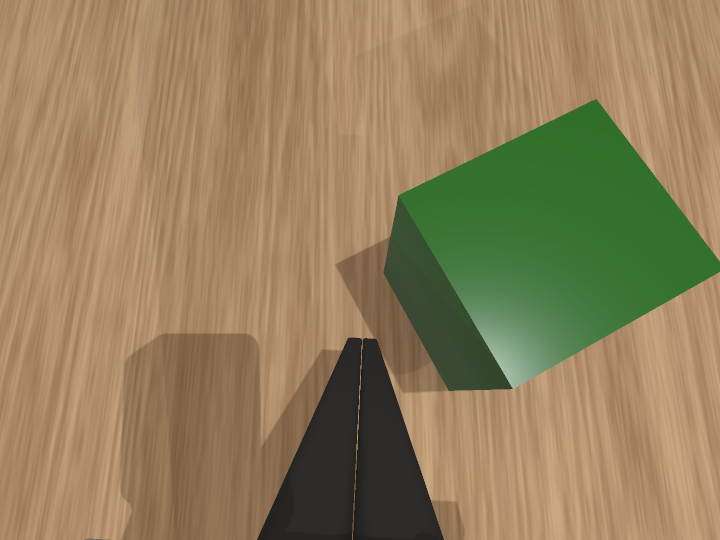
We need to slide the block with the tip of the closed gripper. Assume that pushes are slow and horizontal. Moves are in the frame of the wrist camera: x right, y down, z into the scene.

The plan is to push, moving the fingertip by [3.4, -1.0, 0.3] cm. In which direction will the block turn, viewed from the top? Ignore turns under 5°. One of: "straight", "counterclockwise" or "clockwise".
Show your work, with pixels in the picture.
The push goes from [361, 348] to [474, 314].
In the picture, it goes mostly right.
The center of mass is at [509, 271].
The push's line passes below the center of mass.
Pushing right, below the center of mass, turns it counterclockwise.
Answer: counterclockwise

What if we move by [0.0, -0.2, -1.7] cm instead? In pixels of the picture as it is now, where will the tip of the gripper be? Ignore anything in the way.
[363, 353]

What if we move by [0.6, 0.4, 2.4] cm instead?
[379, 347]
